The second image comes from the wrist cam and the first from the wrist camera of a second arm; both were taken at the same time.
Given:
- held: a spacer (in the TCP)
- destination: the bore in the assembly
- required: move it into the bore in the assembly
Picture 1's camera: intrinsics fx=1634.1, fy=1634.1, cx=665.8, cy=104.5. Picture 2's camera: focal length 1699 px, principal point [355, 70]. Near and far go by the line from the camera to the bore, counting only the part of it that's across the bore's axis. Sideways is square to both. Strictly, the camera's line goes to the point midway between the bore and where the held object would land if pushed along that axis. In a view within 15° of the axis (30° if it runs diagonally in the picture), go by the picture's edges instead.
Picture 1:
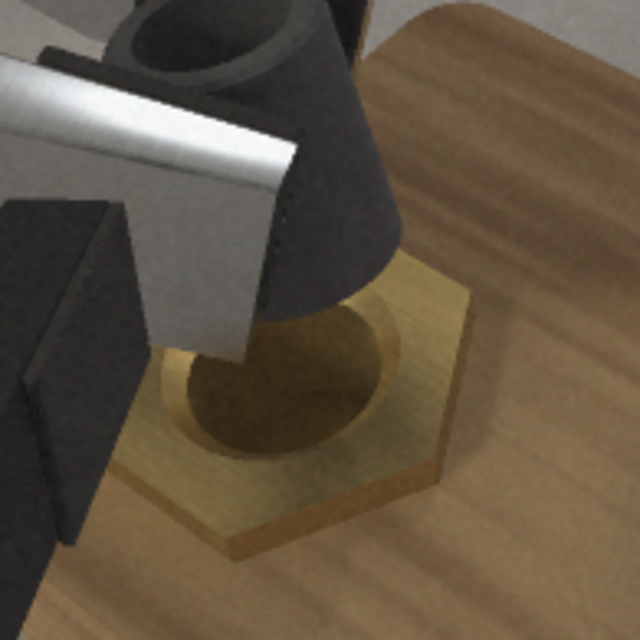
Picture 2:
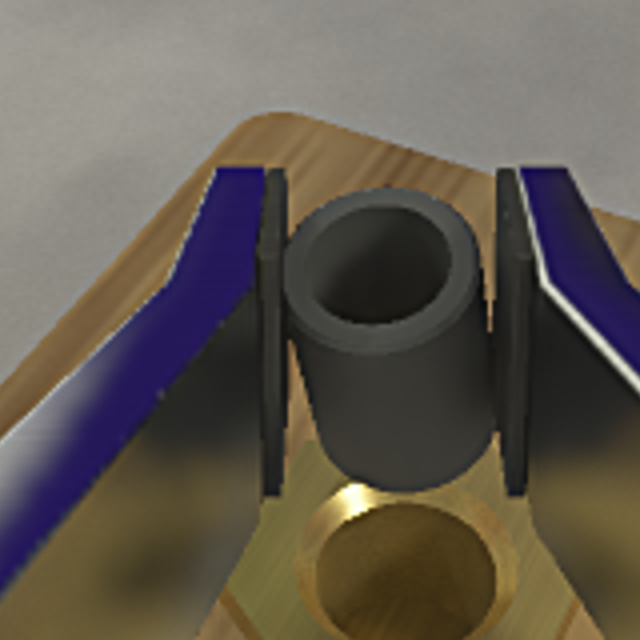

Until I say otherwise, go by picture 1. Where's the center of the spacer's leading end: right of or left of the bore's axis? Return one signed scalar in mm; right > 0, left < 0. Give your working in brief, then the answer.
Leading end at [301, 249], bore at [281, 359]
Gap along the axis ≈ 15.5 mm
Pushed straight in, it lands at [332, 364]
Its miss has a component of 47.9 px right
Scale that way ≈ 11.89 px/mm
Offset = 47.9 / 11.89 = 4.0 mm
=> +4.0
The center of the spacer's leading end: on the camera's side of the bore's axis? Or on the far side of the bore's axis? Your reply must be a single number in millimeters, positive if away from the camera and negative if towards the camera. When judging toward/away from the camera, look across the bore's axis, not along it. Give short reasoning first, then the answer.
Picture 1: leading end at [301, 249], bore at [281, 359]
Picture 2: leading end at [407, 410], bore at [406, 563]
Let g be the gap along the axis, d the offset away from picture 1's camera, and s the offset to the right in picture 1
s ≈ 4.0 mm
In picture 1 it looks 7.8 mm out along the axis: 0.62 g + 0.78 d - 0.02 s = 7.8
In picture 2 it looks 13.0 mm out along the axis: 0.61 g - 0.42 d + 0.67 s = 13.0
Solving: g = 15.4 mm, d = -2.2 mm
=> -2.2
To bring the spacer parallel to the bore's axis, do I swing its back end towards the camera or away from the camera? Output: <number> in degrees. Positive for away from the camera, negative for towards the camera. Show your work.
If it were straight, the spacer would be seen about 42° from end-on
It's seen about 53° from end-on
Its back end leans 53 - 42 = 11° away from the camera, so its leading end points towards the camera
=> -11
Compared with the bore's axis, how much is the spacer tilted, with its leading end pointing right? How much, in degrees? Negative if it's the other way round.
+5
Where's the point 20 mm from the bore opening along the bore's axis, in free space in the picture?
[235, 207]
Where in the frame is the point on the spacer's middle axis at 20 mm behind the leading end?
[220, 44]
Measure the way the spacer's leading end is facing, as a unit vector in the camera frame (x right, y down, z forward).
[0.17, 0.79, 0.58]
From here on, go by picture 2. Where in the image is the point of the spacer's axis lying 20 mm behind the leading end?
[380, 277]
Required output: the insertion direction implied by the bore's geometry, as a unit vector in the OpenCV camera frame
[0.00, 0.80, 0.60]
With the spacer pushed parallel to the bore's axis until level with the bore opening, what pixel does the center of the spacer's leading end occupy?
[404, 522]
